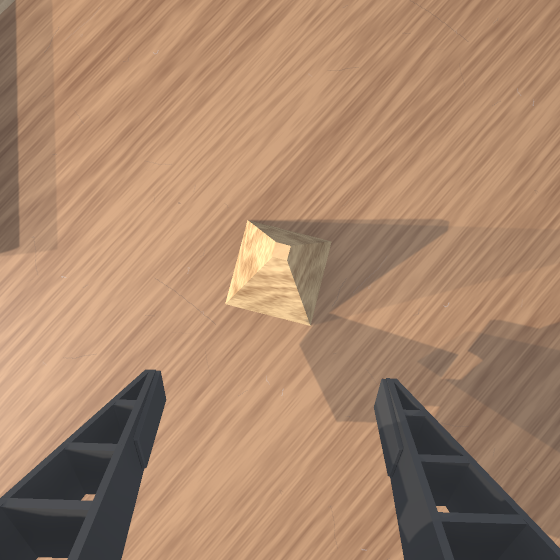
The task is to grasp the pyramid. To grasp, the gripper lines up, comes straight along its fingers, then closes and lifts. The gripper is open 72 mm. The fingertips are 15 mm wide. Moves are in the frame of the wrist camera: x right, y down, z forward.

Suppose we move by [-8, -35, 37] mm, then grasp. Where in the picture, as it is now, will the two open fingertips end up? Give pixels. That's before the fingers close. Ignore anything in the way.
[169, 281] and [337, 288]

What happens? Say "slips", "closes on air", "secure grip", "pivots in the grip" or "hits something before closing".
secure grip

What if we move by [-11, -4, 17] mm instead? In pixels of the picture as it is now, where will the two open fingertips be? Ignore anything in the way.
[148, 363] and [338, 370]

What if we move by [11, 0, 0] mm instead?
[197, 385] and [411, 393]

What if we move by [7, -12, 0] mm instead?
[184, 349] and [397, 356]

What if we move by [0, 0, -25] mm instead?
[138, 406] and [398, 416]

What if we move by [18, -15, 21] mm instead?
[225, 331] and [410, 338]

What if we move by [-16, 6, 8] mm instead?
[124, 395] and [326, 402]

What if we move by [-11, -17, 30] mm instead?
[159, 324] and [334, 330]

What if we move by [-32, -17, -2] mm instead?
[65, 335] and [282, 343]
